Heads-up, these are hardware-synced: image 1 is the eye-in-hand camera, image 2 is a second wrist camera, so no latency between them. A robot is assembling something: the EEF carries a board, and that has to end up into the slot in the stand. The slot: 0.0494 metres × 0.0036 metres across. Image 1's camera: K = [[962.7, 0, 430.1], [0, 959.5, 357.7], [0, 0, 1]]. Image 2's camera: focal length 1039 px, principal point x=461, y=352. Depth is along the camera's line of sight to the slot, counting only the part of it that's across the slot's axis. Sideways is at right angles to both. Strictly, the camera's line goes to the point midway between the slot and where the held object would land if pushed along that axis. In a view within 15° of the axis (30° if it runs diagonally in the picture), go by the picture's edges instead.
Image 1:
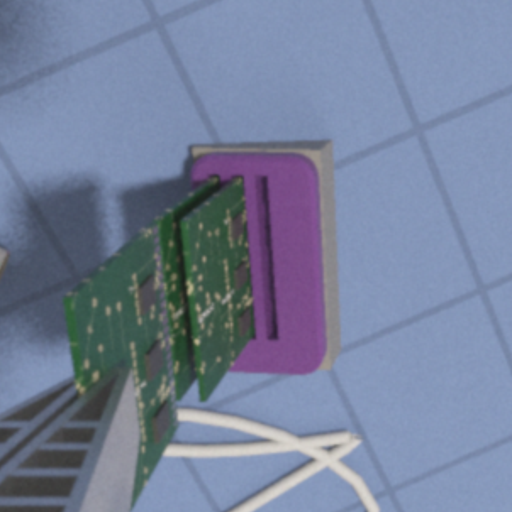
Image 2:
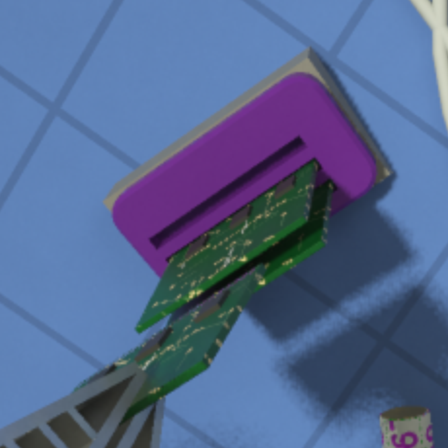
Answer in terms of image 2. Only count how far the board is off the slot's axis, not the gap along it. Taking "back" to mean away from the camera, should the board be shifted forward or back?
forward
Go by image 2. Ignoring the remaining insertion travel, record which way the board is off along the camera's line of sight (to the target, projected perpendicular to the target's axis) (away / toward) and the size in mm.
Away, 7.6 mm
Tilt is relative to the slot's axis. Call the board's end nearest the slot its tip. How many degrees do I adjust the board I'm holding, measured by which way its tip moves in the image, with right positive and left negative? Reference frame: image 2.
-5°
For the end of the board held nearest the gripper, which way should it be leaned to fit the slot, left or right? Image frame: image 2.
right
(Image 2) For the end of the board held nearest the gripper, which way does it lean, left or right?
left
